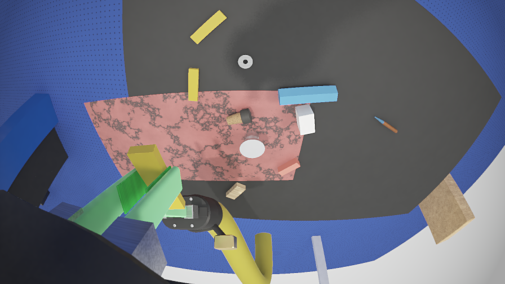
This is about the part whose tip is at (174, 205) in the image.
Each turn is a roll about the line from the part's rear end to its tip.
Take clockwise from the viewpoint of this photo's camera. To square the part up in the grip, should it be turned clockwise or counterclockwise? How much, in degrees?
clockwise, 7°
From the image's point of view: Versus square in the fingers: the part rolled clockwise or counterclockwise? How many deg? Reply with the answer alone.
counterclockwise, 7°
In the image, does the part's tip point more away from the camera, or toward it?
away
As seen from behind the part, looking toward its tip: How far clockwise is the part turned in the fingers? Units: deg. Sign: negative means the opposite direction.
-7
